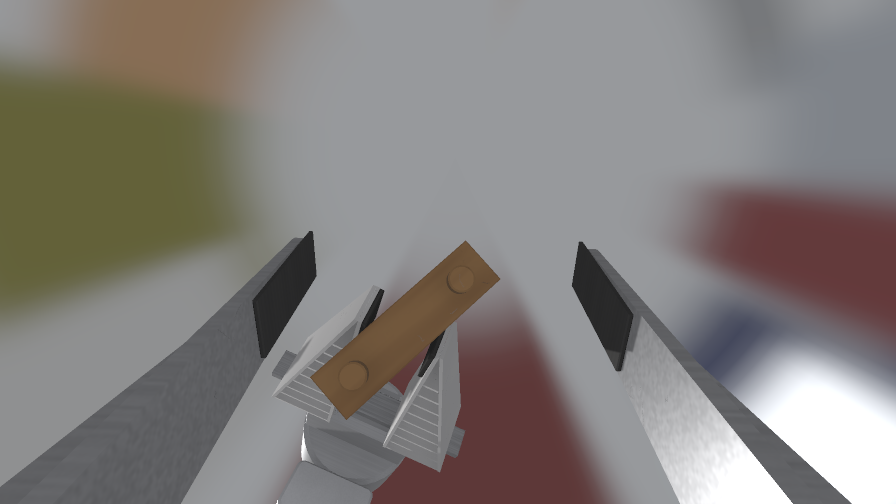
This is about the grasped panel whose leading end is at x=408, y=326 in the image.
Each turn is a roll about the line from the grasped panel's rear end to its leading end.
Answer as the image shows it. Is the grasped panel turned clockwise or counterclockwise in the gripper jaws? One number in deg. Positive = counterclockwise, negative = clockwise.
-24
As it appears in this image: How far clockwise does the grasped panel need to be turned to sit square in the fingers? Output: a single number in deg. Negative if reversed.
-24
